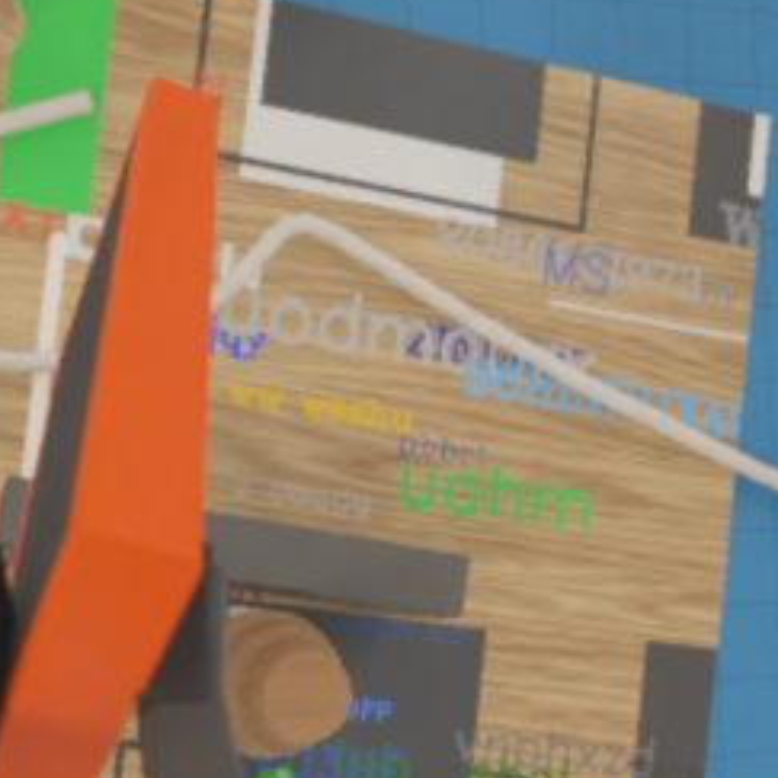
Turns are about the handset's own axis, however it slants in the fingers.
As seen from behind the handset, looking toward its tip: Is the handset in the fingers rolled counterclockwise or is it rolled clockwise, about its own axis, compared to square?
Clockwise
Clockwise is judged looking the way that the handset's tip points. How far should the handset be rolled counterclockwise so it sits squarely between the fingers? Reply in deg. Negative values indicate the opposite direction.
21
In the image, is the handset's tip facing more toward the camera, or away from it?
Away
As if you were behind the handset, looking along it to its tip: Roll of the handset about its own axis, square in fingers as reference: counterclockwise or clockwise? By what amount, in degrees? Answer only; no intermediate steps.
Clockwise, 21°
